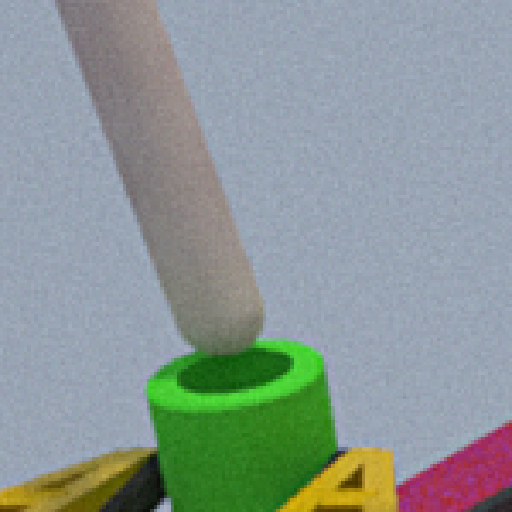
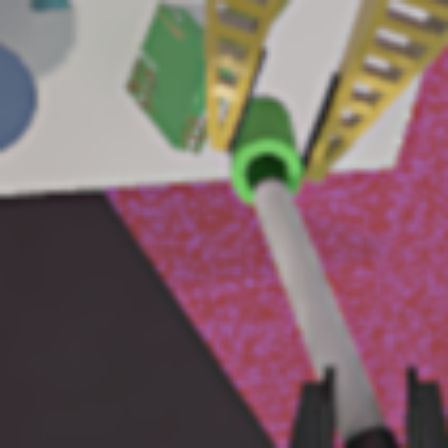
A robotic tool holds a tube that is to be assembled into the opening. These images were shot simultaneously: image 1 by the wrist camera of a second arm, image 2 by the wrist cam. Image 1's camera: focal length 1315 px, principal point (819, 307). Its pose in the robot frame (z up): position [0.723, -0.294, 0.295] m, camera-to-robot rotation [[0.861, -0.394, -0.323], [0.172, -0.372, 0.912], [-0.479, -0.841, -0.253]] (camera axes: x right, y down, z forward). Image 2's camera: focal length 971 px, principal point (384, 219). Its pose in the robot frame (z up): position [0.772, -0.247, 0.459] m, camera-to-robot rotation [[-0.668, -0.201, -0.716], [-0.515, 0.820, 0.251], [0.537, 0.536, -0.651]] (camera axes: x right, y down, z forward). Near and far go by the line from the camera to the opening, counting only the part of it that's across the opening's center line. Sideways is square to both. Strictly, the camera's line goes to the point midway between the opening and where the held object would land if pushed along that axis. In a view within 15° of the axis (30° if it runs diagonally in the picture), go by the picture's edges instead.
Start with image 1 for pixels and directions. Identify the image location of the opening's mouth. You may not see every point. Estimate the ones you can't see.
(236, 370)
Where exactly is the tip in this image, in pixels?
(234, 352)
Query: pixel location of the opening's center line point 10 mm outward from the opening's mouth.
(219, 281)
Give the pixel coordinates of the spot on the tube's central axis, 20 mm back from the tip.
(167, 170)
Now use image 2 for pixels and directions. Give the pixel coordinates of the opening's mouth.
(267, 174)
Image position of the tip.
(268, 188)
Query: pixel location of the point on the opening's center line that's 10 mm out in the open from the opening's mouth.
(268, 188)
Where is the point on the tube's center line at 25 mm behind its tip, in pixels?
(292, 250)
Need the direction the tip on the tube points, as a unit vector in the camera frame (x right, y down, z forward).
[-0.31, -0.58, 0.75]
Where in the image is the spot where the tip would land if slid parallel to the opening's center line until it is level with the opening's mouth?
(268, 187)
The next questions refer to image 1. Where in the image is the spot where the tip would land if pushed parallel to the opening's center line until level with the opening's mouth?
(235, 357)
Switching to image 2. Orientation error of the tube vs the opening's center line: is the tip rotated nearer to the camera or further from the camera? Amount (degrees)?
16° nearer
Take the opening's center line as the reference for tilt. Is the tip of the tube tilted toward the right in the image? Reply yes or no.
no
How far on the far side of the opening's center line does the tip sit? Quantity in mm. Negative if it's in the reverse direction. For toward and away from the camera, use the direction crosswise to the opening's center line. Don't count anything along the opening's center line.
+3.5
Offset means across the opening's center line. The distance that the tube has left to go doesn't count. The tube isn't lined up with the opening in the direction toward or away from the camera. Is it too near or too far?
Too far
